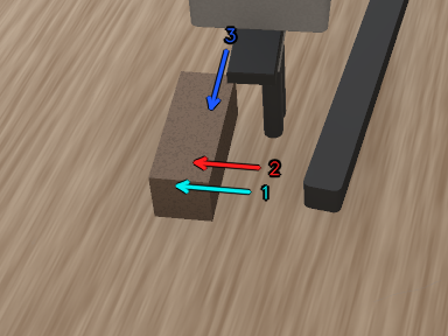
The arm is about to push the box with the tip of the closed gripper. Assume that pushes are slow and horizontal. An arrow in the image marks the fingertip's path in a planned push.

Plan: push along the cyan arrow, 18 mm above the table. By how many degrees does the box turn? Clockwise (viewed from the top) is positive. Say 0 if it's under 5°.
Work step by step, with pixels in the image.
The push goes from (249, 192) to (177, 185).
In the image, it goes mostly left.
The center of mass is at (196, 143). Projected to the push's height, it's at (195, 137).
The push's line passes below the center of mass.
Pushing left, below the center of mass, turns it clockwise.
Answer: 24
